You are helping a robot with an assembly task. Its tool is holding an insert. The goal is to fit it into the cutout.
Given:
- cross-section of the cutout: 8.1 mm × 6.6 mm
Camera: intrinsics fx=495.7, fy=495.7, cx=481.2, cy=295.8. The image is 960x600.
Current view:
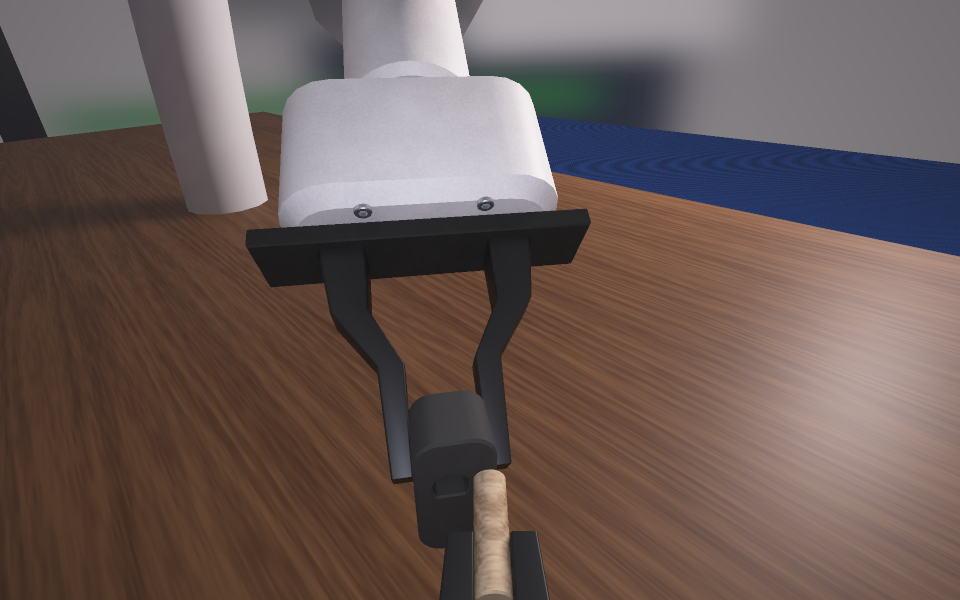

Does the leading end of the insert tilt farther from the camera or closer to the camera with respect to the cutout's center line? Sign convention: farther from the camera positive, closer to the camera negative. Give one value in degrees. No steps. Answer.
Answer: -3.6

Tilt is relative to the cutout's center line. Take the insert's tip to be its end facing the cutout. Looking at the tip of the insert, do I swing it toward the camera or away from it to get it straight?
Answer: Away

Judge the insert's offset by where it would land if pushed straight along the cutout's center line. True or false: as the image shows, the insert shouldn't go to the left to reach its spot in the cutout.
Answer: False

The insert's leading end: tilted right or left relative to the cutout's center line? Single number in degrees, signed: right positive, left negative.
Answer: 9.2

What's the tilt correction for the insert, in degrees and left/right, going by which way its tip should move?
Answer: 9.2° left

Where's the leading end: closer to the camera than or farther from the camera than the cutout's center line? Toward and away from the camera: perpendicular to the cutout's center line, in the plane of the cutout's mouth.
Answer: closer

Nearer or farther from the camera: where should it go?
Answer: farther

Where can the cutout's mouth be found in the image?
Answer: (451,488)

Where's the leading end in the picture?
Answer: (489,478)

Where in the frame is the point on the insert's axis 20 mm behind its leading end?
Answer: (492,570)

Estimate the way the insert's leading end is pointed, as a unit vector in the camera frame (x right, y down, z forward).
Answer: [-0.02, -0.57, 0.82]

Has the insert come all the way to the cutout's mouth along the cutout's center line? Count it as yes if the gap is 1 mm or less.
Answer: yes

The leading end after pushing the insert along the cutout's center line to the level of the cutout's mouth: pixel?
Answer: (488,475)

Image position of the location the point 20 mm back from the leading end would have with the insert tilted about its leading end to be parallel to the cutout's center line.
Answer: (509,564)
